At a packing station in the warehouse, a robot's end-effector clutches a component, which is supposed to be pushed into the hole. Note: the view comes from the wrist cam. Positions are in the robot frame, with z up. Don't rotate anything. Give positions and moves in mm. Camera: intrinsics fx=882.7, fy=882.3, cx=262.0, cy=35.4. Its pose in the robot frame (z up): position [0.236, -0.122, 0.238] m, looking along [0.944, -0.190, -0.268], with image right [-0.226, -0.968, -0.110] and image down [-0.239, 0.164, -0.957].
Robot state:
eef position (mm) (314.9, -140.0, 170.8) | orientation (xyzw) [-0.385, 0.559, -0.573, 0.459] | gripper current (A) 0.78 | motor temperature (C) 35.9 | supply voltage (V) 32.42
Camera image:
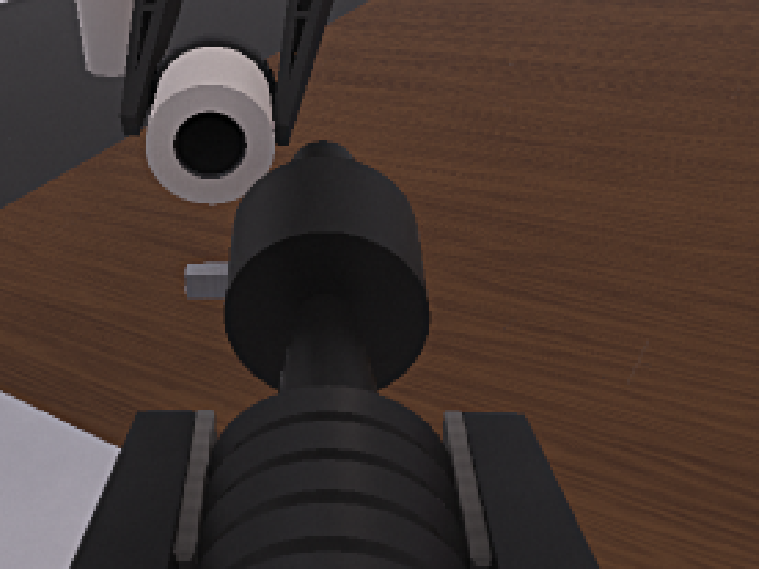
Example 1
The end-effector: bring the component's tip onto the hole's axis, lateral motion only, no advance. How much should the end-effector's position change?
(3.8, 18.7, 3.2)
